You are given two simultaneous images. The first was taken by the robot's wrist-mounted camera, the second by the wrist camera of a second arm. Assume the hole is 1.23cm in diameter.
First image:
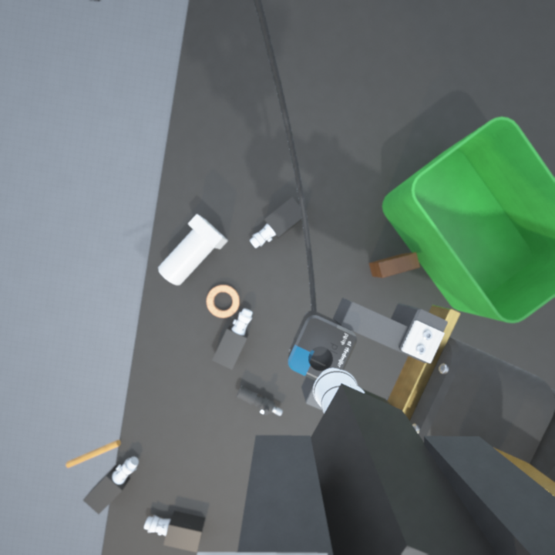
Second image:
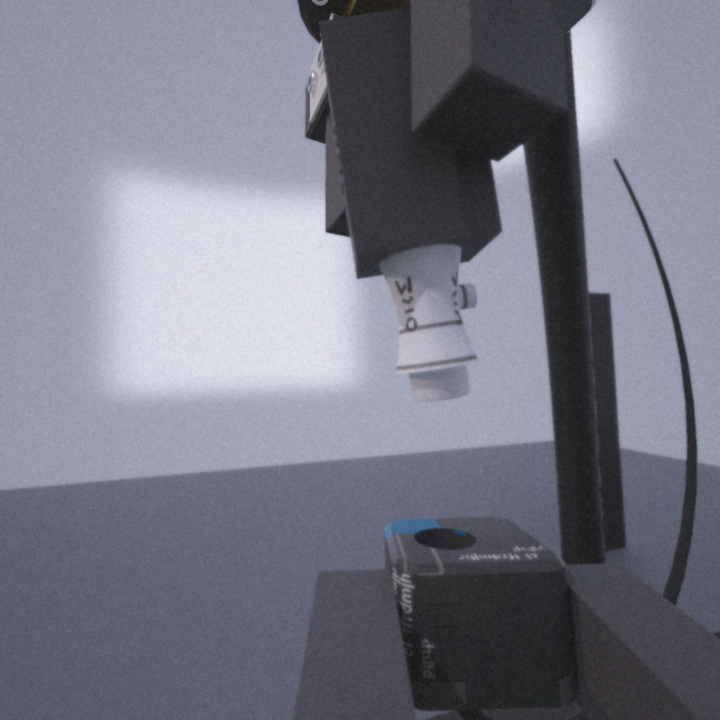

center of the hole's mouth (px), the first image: [320, 358]
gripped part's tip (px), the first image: [332, 381]
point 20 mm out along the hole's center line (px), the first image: [324, 372]
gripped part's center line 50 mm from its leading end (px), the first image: [374, 501]
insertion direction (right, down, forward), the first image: [0.06, 0.00, 1.00]
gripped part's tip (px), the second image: [441, 396]
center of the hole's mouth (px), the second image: [444, 538]
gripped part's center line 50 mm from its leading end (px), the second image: [403, 157]
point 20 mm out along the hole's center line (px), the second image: [440, 437]
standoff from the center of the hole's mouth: 28.3 mm
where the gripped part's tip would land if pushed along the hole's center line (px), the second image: [448, 541]
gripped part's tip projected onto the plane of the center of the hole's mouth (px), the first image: [324, 360]
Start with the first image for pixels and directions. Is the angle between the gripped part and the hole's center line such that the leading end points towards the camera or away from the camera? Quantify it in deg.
towards, 11°
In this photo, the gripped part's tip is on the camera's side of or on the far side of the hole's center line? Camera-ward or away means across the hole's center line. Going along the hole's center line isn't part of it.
far side
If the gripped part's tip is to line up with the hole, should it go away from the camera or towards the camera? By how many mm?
towards, 1.4 mm
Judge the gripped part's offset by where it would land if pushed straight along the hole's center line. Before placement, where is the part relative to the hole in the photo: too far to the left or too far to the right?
It's too far to the right.
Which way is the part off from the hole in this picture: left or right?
right
